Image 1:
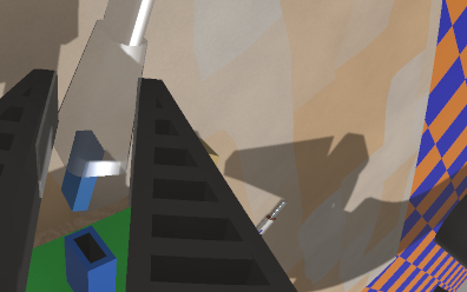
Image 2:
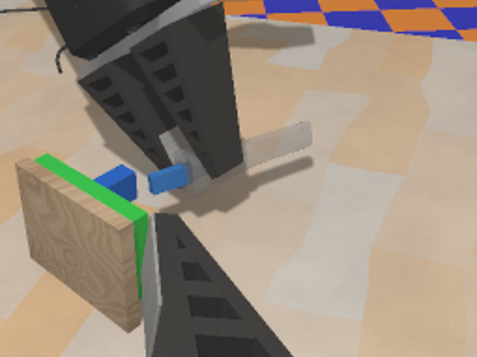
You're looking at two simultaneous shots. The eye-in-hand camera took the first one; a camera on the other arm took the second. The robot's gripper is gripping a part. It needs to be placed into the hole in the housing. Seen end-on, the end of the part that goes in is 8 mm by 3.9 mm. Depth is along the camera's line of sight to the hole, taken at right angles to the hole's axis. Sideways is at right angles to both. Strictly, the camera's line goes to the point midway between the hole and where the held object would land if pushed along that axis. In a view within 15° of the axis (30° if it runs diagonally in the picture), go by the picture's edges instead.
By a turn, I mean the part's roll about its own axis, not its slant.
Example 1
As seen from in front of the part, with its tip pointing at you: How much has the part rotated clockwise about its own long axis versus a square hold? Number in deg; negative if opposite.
+28
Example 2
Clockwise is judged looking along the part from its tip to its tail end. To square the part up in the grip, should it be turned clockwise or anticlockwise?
anticlockwise
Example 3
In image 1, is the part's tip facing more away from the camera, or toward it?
away
